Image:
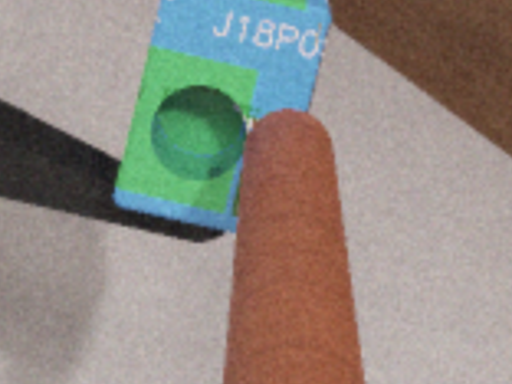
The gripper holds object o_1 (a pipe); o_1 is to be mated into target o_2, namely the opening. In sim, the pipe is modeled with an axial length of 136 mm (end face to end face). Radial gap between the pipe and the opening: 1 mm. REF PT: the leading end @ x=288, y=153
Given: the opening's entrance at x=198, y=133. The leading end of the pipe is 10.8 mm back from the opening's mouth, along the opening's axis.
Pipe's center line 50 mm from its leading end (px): x=290, y=248
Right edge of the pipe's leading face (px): x=333, y=157
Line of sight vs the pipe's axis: 16°
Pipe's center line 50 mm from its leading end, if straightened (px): x=289, y=259
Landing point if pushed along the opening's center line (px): x=288, y=135

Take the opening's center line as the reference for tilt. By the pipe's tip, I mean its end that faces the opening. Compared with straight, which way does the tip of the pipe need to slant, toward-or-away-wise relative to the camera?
Toward the camera

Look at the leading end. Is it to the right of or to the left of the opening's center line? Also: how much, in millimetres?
Right, 17.0 mm
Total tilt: 2°
